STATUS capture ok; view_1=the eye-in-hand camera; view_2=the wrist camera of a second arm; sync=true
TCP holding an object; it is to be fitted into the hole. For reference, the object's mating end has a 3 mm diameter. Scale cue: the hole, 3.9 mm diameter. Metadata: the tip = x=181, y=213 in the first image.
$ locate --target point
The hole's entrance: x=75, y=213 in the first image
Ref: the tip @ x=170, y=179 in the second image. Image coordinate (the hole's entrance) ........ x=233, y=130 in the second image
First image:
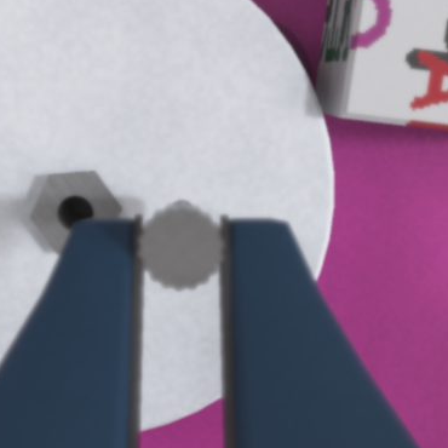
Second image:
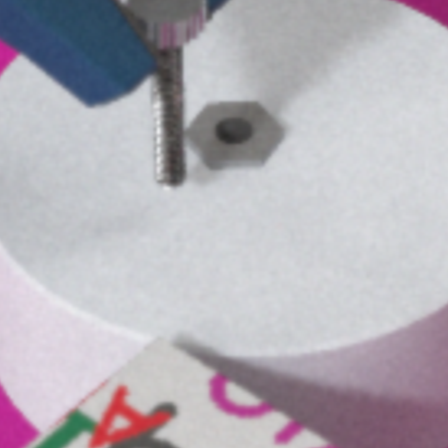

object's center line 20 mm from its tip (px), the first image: x=181, y=244
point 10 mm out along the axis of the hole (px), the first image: x=65, y=227
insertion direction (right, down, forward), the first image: [0.00, -0.19, 0.98]
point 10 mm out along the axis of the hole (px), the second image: x=233, y=53
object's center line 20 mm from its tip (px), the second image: x=165, y=18
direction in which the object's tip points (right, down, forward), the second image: [0.09, 0.75, 0.65]
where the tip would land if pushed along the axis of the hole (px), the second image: x=171, y=198
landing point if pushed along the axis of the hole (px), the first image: x=181, y=210

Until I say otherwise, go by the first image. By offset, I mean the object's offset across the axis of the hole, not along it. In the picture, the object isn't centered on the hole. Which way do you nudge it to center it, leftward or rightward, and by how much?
Leftward, 11 mm

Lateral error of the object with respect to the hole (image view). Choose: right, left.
Right

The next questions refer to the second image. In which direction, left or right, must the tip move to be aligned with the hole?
right

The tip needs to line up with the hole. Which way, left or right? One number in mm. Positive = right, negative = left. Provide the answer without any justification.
6
